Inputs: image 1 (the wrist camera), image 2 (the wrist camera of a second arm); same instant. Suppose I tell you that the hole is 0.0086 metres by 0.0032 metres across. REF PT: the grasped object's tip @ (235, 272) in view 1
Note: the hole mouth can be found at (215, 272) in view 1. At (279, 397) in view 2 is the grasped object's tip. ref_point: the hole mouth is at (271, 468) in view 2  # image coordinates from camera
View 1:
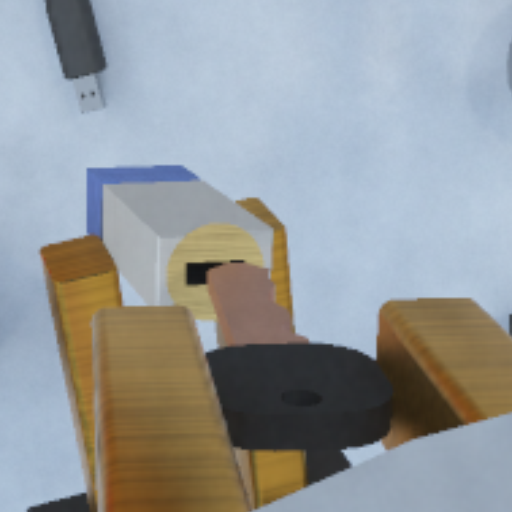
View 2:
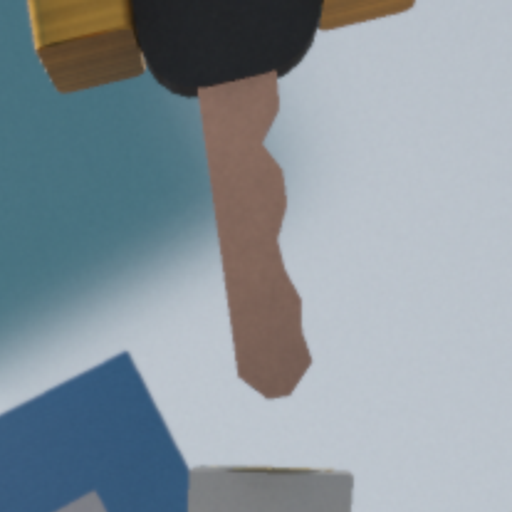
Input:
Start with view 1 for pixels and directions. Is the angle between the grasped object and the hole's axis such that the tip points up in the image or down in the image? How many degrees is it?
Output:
Up, 0.3°

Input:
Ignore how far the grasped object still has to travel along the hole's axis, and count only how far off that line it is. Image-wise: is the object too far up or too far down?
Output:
Too far up

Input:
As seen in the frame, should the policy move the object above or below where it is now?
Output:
Below

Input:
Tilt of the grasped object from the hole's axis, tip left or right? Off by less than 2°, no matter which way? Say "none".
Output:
Right

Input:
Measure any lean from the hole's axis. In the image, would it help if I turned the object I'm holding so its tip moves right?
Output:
No

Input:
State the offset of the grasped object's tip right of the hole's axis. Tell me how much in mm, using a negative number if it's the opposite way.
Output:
0.3

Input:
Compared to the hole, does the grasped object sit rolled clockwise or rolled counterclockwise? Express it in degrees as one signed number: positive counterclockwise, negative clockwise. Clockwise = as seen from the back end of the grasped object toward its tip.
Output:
1.7
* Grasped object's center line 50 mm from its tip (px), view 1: (306, 430)
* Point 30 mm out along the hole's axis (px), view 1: (295, 345)
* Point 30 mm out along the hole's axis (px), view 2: (289, 170)
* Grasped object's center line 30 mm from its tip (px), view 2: (239, 104)
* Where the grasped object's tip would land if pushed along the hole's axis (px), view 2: (274, 468)
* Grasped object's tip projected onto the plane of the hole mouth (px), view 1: (218, 257)
